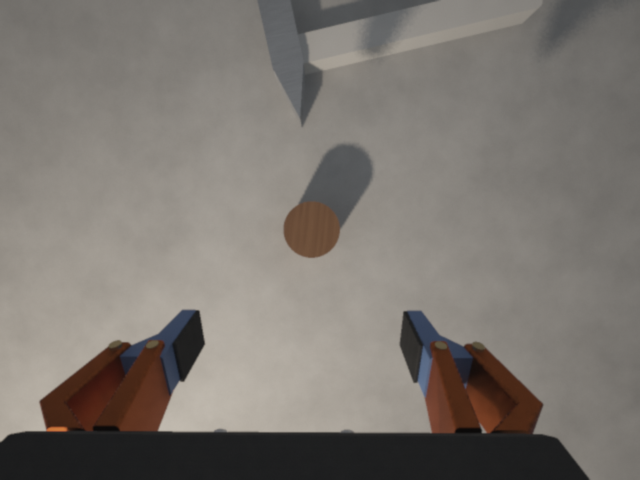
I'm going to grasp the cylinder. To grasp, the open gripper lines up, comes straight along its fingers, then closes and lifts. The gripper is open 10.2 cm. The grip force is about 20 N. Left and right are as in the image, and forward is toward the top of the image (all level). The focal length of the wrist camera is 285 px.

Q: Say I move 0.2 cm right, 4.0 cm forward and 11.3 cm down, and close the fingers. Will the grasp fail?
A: No.
